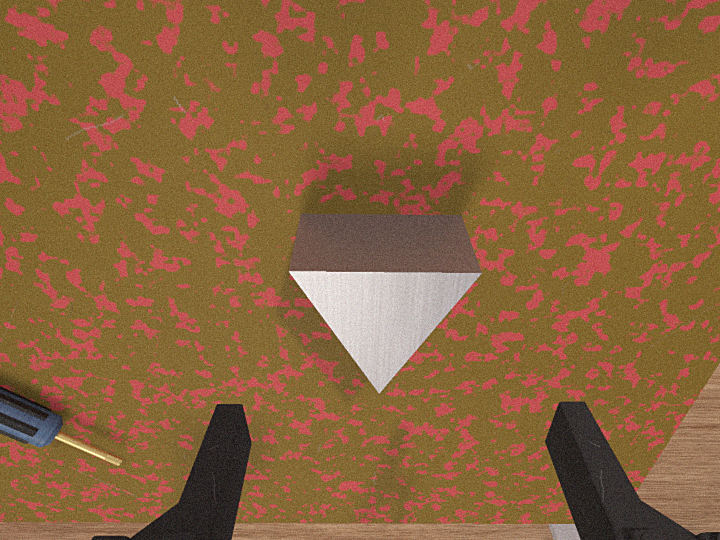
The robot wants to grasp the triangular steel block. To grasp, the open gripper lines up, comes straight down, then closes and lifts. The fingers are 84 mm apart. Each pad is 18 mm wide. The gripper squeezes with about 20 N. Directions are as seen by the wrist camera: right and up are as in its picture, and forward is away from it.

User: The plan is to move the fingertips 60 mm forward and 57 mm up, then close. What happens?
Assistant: It's held firmly, and lifts cleanly.
